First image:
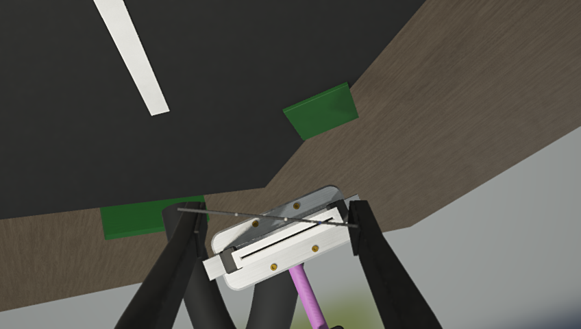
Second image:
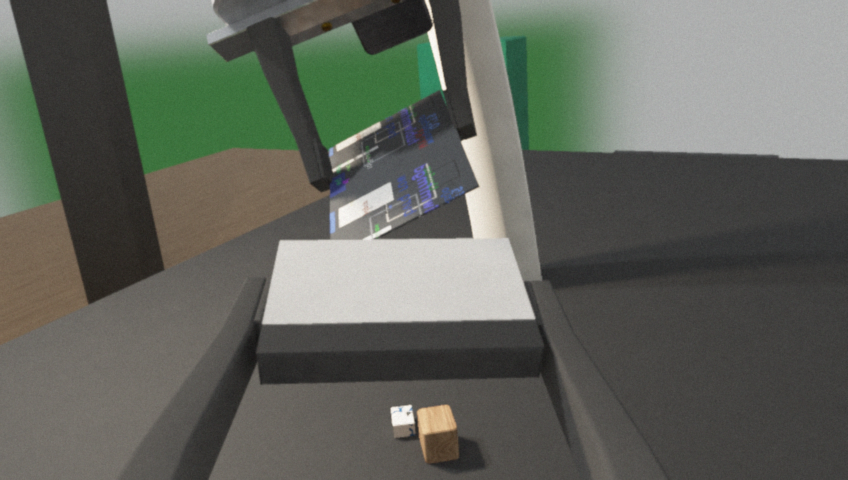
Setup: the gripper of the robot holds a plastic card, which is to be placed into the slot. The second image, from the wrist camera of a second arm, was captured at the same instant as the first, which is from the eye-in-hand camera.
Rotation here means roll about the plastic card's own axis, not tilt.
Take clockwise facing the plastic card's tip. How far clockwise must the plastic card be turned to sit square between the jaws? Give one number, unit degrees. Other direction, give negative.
+6
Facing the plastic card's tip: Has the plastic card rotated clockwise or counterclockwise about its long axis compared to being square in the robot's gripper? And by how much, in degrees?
counterclockwise, 6°
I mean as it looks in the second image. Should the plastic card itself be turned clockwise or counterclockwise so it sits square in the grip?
clockwise
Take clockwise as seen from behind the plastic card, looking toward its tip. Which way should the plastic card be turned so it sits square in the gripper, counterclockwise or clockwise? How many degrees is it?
counterclockwise, 6°
